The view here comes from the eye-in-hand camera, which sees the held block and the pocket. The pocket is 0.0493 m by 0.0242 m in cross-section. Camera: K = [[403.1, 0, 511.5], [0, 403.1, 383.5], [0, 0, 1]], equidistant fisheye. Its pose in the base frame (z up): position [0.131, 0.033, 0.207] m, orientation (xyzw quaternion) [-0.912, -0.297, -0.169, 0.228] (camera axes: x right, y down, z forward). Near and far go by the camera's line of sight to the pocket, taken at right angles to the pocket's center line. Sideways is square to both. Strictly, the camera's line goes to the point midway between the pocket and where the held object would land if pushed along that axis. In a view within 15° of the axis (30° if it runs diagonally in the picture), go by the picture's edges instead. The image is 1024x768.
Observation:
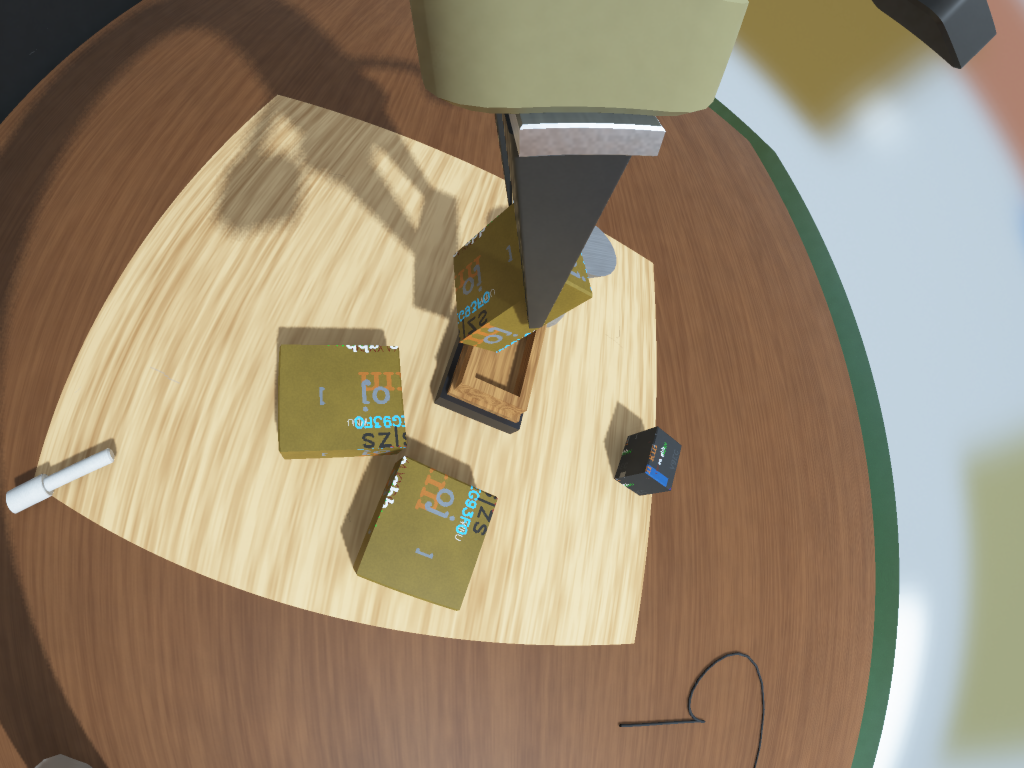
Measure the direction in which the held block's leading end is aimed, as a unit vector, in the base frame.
[-0.20, -0.22, -0.95]
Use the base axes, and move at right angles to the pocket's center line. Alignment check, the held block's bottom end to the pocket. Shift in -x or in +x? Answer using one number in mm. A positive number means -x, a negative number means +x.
-26.8
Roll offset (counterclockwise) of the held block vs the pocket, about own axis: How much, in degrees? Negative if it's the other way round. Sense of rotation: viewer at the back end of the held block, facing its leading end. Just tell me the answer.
21
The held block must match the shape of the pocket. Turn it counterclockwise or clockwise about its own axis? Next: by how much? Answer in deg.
Clockwise, 21°
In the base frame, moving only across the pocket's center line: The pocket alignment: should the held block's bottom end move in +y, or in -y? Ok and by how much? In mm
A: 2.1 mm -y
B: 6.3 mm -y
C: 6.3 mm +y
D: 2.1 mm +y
C
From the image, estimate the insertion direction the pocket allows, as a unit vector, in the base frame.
[0.00, 0.00, -1.00]
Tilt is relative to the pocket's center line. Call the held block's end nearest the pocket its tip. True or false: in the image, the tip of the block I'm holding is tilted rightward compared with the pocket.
False
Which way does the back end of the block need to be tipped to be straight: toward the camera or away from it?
The back end needs to be tipped toward the camera.
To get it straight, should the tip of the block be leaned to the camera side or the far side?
Lean it 14° to the far side.
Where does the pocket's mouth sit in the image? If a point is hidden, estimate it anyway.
x=509, y=344
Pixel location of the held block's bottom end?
x=473, y=303
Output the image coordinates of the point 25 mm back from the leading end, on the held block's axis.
x=510, y=275
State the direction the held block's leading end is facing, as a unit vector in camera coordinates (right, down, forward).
[-0.68, 0.34, 0.65]
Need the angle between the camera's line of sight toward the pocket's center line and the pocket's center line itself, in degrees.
36°
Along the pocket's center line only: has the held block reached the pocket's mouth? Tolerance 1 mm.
No
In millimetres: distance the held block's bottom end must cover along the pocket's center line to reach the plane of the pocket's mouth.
15.8 mm
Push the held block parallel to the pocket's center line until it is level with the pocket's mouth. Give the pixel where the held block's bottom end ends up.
x=461, y=318
